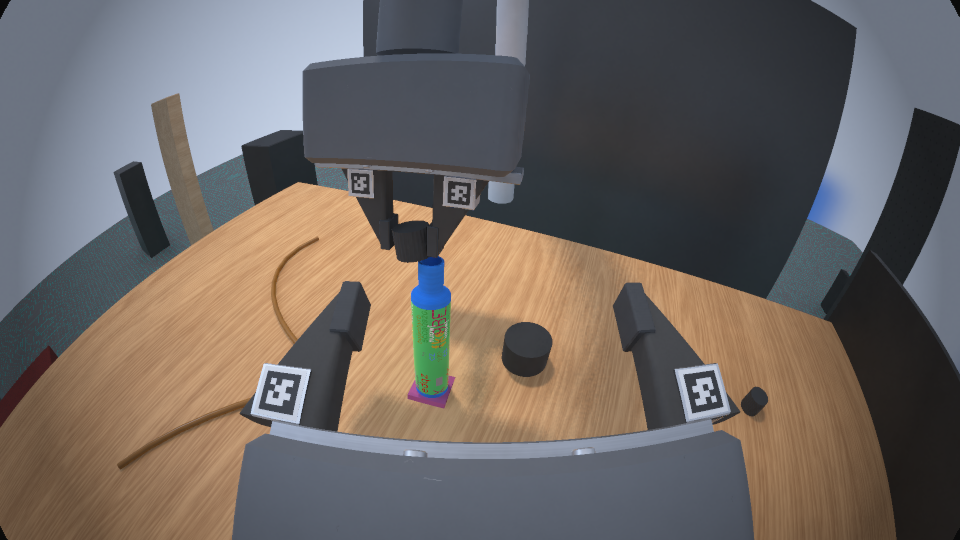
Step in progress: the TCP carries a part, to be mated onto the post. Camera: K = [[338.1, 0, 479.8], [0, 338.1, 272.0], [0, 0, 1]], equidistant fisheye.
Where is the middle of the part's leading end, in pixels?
(414, 254)

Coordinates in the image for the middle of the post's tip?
(431, 260)

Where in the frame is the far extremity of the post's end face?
(430, 254)

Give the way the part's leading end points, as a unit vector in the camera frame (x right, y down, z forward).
[0.07, 0.89, 0.45]

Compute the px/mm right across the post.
1.7

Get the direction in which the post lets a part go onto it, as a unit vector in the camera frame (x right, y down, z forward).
[-0.08, 0.87, 0.49]

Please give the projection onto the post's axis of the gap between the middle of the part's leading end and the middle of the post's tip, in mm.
2

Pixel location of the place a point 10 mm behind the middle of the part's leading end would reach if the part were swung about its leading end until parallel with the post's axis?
(414, 239)

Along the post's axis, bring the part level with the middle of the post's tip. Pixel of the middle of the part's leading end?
(414, 257)

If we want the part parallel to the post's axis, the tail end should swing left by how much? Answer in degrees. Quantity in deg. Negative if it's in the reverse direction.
-8

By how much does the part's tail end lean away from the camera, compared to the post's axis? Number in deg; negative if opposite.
3

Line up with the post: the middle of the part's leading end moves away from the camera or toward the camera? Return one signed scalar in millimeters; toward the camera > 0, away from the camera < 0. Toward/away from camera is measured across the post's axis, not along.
4

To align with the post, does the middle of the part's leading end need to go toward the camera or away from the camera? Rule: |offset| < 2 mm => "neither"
Toward

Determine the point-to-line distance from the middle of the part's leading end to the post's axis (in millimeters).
11
